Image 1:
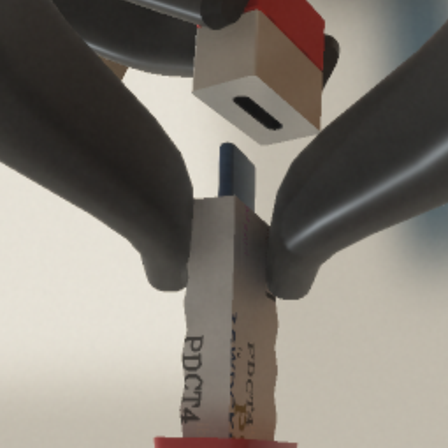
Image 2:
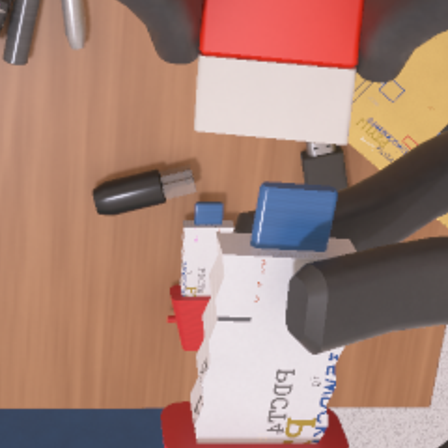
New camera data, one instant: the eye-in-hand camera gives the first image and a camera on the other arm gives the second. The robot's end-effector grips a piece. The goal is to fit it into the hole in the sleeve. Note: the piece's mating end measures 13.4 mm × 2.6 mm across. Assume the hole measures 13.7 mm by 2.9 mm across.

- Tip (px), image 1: (238,155)
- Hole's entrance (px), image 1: (258,113)
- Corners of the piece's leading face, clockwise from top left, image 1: (218,143), (232,141), (256,167), (243,168)
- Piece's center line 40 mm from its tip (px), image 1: (232,390)
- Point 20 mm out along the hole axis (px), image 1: (252,219)
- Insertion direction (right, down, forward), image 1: [0.06, -0.97, 0.23]
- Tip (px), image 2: (299,186)
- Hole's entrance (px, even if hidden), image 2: (271,124)
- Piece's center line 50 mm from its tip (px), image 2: (253,438)
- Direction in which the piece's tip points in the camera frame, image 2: [0.16, -0.95, -0.29]
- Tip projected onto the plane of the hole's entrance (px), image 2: (306,127)
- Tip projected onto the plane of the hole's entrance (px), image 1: (241,100)
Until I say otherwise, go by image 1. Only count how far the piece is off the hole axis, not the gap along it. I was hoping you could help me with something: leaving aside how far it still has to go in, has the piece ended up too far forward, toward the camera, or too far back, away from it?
forward
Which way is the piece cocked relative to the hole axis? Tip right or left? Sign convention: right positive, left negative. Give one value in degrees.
-2
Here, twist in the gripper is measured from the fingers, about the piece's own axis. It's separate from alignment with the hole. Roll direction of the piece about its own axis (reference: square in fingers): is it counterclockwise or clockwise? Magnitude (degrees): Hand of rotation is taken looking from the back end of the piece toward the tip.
Counterclockwise, 21 deg
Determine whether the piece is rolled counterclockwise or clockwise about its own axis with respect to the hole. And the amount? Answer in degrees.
Clockwise, 13 deg
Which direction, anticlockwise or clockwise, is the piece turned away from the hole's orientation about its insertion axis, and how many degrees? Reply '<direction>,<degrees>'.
clockwise,13
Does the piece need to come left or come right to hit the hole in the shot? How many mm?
Right, 3.1 mm
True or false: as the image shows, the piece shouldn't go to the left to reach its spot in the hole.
True
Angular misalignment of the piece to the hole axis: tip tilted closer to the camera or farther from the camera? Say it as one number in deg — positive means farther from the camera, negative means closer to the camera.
-4
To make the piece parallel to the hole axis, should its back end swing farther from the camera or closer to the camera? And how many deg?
Closer, 4 deg
